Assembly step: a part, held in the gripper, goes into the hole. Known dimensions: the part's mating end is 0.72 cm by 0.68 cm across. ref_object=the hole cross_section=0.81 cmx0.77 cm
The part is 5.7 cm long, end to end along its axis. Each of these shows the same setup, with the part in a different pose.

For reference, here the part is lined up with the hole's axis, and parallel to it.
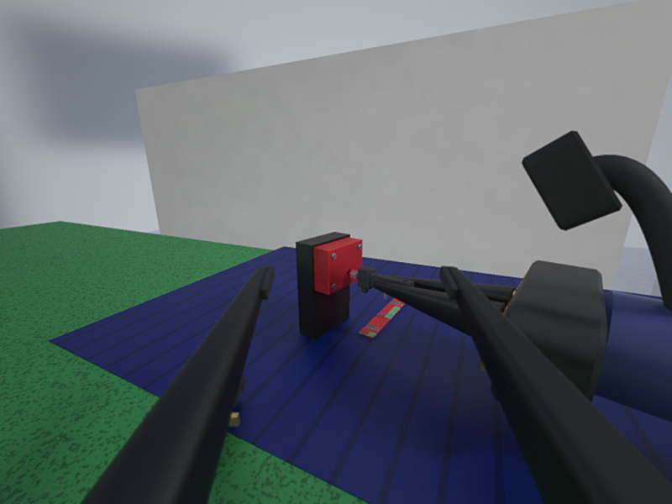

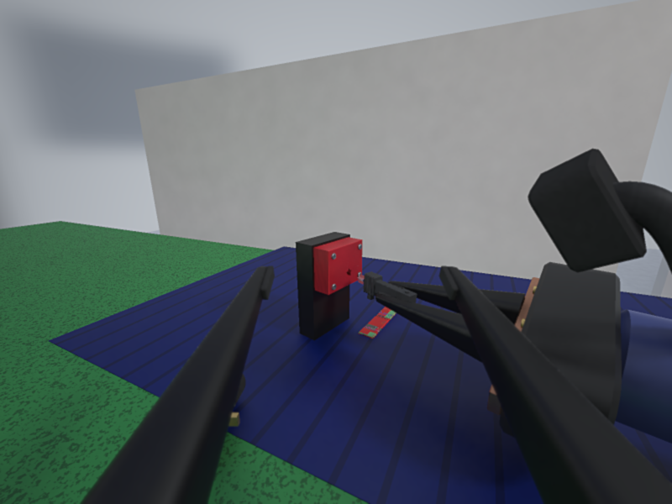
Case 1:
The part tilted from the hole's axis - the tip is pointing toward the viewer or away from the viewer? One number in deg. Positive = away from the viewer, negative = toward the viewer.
+11
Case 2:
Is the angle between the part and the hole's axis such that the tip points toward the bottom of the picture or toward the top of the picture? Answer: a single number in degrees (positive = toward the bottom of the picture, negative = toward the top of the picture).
-7
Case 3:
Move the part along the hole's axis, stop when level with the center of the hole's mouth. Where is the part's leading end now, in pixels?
(350, 275)

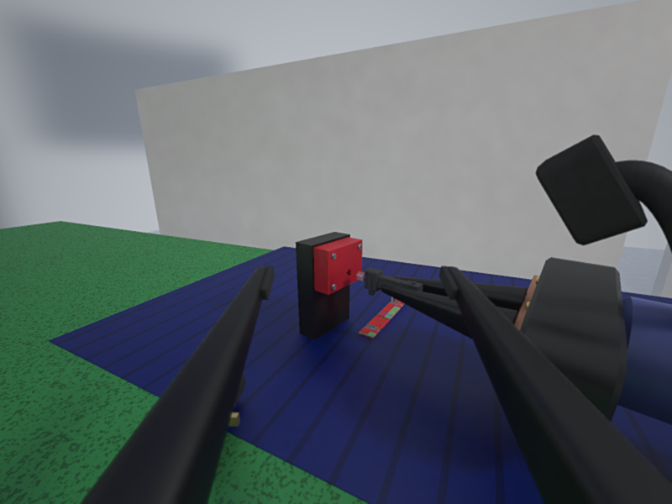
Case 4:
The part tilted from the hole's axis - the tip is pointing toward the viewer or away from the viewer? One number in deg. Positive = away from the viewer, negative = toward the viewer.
0
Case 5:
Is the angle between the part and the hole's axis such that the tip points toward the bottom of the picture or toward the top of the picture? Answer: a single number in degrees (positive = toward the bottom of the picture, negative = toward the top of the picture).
0
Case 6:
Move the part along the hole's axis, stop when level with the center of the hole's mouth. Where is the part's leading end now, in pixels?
(348, 272)

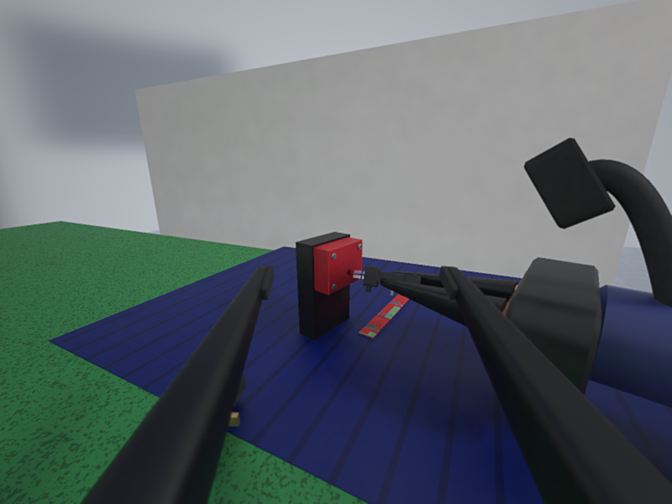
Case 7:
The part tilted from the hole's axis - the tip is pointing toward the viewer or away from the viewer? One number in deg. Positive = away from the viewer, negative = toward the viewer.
-18
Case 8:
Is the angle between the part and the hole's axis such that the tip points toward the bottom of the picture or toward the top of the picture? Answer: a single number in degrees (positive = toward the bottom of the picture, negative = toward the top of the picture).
+8
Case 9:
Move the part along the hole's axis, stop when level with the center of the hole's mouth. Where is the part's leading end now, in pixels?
(350, 273)

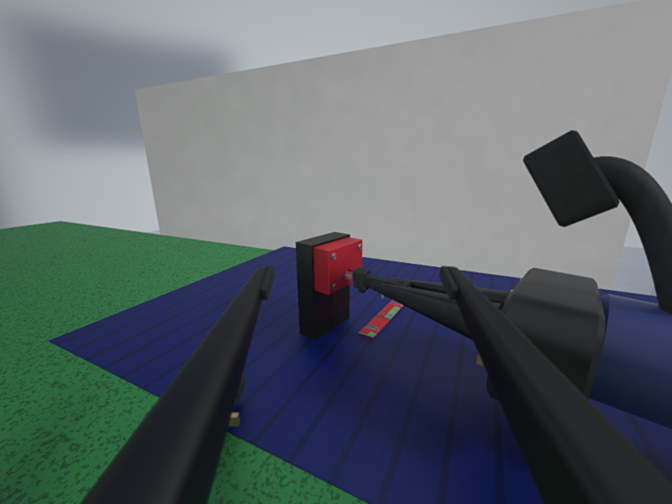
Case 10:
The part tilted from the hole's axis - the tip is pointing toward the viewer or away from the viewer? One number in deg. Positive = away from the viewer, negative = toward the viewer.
-3
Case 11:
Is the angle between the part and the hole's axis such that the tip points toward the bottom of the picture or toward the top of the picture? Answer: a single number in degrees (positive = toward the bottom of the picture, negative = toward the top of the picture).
+1
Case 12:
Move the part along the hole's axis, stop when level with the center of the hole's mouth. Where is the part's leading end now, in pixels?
(345, 274)

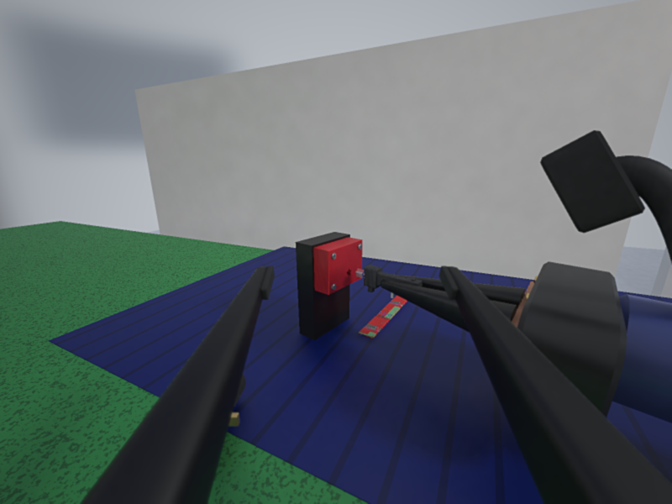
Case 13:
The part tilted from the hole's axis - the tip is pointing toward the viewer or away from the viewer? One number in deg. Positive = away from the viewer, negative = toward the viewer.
-1
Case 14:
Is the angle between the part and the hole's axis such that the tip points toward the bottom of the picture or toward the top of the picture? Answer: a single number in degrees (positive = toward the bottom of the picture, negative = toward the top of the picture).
0
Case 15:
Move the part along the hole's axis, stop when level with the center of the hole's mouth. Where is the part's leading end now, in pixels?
(349, 270)

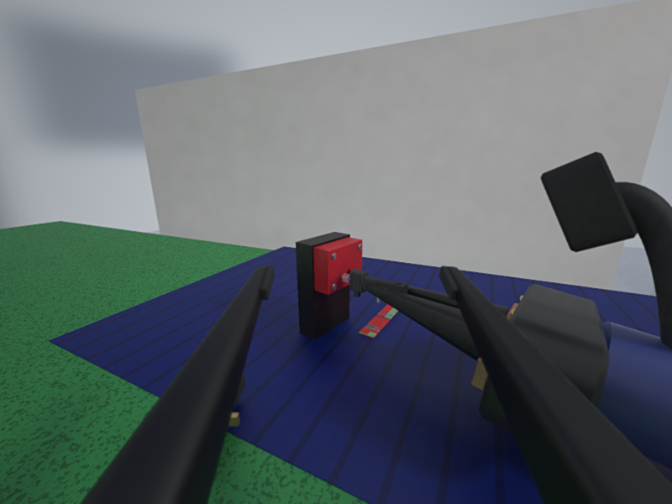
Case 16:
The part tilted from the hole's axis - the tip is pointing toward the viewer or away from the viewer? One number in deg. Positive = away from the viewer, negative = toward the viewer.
-1
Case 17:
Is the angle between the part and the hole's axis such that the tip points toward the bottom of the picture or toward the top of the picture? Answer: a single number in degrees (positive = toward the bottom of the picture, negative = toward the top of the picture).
+2
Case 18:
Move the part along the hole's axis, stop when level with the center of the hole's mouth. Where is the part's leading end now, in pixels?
(341, 276)

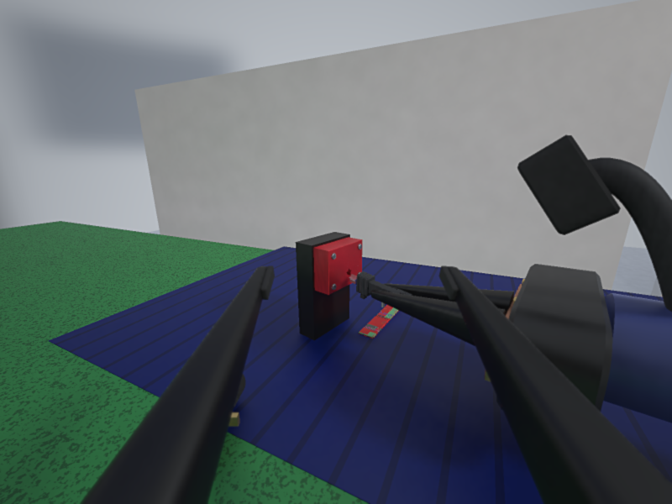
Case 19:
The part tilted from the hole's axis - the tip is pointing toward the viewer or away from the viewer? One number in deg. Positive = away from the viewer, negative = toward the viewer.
+2
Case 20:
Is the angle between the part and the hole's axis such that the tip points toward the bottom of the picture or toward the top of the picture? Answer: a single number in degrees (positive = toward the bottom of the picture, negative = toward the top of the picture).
-7
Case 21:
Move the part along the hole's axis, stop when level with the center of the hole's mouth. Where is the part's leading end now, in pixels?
(347, 276)
